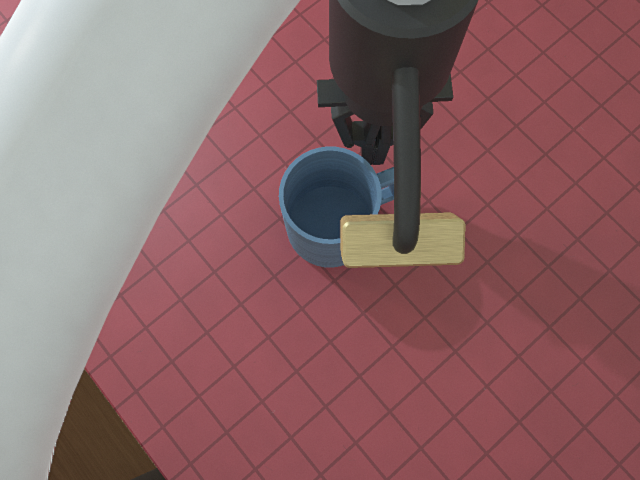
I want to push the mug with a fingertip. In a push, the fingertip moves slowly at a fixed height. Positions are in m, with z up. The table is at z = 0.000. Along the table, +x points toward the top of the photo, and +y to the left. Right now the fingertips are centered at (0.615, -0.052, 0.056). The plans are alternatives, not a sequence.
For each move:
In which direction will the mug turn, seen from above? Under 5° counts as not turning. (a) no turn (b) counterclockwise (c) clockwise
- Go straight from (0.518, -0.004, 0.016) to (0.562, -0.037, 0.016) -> b
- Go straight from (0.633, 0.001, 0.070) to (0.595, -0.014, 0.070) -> a
